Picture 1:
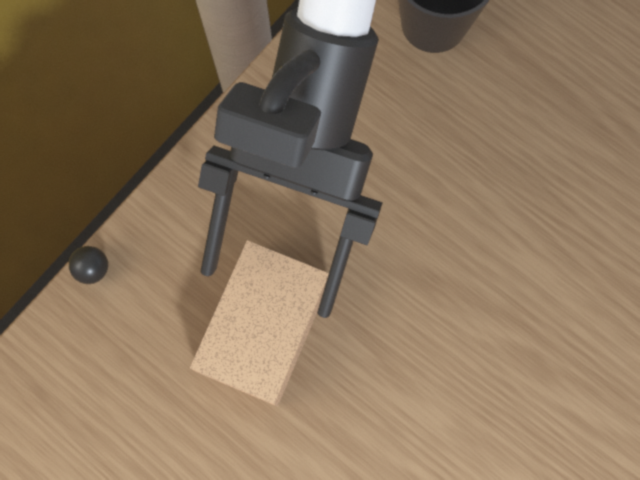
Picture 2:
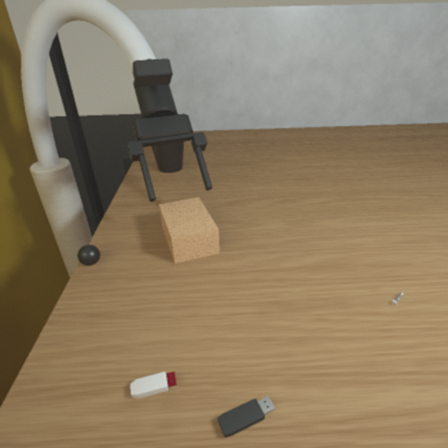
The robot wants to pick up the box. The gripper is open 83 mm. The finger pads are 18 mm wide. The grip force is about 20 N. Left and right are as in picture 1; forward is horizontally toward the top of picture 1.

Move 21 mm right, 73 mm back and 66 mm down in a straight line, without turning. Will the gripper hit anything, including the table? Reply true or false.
true
